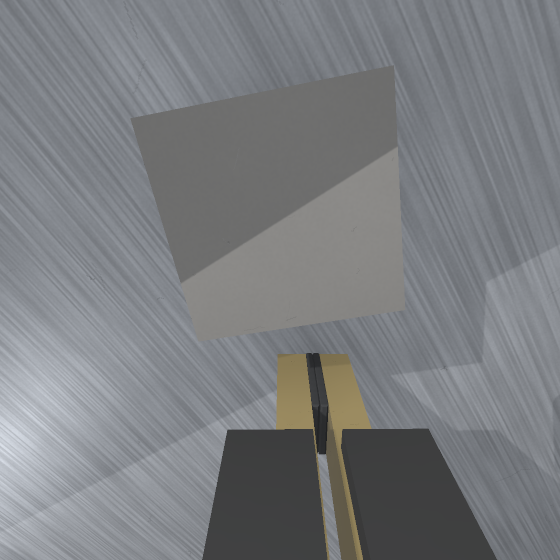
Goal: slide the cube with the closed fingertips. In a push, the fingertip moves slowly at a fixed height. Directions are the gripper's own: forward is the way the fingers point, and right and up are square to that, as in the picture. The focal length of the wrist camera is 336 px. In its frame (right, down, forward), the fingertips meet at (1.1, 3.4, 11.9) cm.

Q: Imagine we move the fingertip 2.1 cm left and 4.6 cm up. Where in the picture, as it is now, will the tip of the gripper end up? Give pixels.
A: (246, 251)

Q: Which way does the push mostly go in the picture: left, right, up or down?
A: up

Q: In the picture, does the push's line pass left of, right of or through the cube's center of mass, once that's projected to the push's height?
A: Left of it

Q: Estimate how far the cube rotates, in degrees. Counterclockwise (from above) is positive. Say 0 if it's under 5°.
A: -9

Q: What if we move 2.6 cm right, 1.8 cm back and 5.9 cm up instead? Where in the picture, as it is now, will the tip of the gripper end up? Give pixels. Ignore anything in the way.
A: (433, 216)

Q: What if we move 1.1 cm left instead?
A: (281, 374)

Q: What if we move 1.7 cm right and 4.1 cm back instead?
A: (395, 480)

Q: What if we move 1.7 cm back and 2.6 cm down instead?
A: (314, 469)

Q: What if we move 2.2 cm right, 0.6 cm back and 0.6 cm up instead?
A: (379, 372)

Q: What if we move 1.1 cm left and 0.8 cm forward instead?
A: (280, 361)
